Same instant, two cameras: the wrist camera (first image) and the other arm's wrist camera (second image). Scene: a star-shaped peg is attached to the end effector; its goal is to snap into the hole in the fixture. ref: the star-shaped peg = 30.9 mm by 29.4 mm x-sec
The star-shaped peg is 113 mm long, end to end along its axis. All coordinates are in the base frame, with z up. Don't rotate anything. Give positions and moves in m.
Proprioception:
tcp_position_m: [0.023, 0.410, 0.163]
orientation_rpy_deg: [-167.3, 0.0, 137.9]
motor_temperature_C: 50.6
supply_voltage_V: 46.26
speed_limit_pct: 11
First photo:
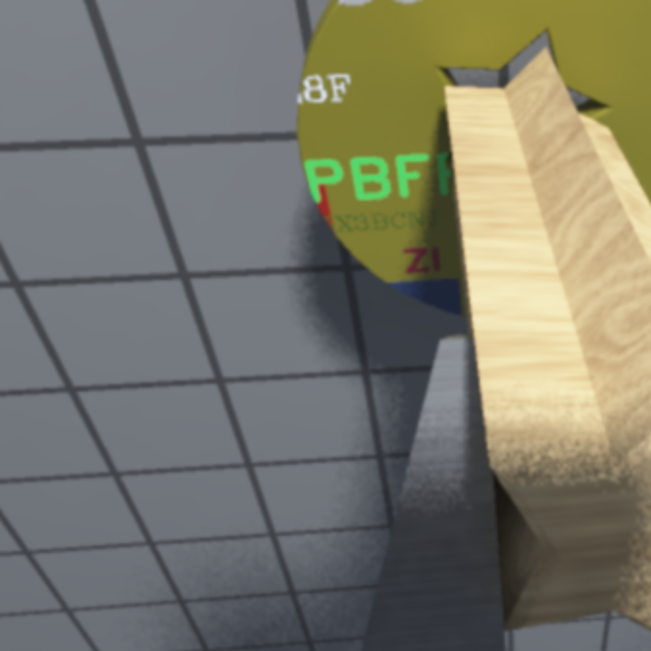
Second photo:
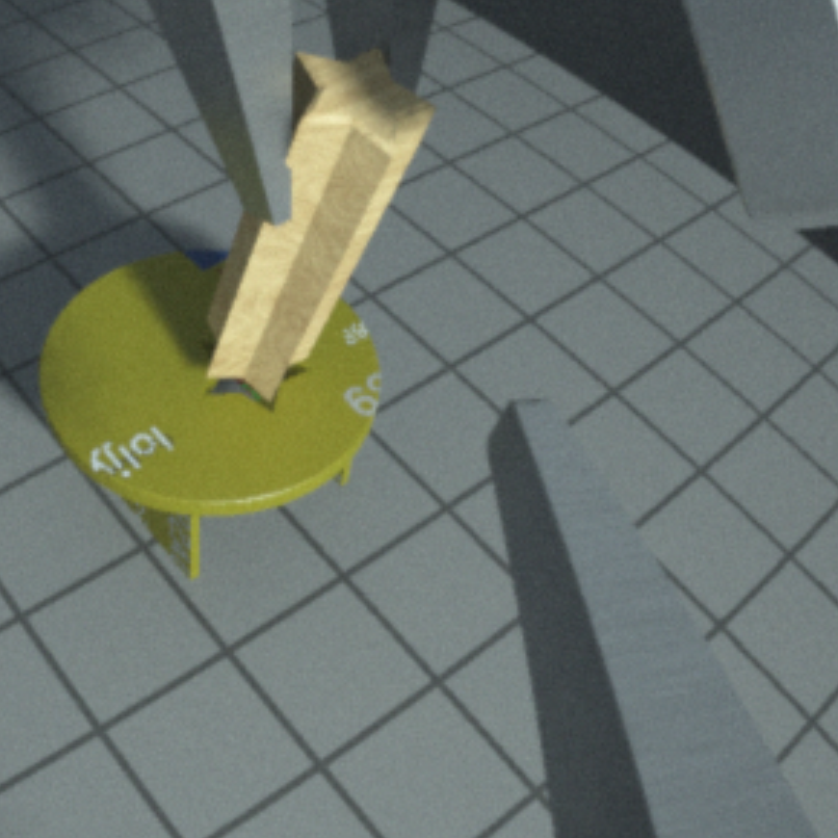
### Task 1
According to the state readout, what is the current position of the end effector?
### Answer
[0.023, 0.410, 0.163]
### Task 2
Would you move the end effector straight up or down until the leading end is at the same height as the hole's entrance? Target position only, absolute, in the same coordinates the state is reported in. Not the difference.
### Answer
[0.023, 0.410, 0.157]
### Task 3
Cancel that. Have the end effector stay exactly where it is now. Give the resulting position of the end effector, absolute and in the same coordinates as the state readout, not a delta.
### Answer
[0.023, 0.410, 0.163]
